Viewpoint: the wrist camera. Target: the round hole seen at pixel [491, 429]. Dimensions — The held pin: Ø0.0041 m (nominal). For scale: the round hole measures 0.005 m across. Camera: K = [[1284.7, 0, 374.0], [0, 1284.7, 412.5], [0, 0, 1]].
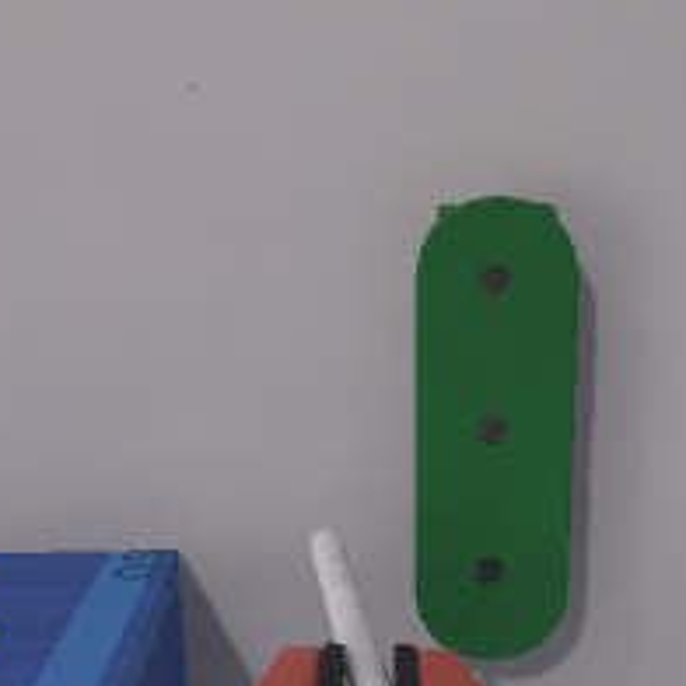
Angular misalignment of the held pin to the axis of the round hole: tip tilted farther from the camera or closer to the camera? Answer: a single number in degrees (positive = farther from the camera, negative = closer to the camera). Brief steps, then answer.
If it were straight, the held pin would be seen about 21° from end-on
It's seen about 25° from end-on
Its tail end leans 25 - 21 = 4° farther from the camera, so its tip points closer to the camera
Answer: -4
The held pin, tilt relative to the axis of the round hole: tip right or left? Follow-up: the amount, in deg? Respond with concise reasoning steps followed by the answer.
Tip at (326, 542)
30 mm back along its center line: (361, 658)
If it were straight, that would be at (313, 645)
The difference has a component of 45.9 px right
At about 9.68 px/mm, that's 45.9 / 9.68 = 4.7 mm
Its tail end leans asin(4.7 / 30) = 9° that way, so its tip points left
Answer: 9° left
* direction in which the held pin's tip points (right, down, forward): [-0.16, -0.30, 0.94]
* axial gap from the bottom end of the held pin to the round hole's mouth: 42.3 mm
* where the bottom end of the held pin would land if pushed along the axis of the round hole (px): (337, 447)
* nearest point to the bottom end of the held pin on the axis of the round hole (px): (519, 521)
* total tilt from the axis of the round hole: 10°
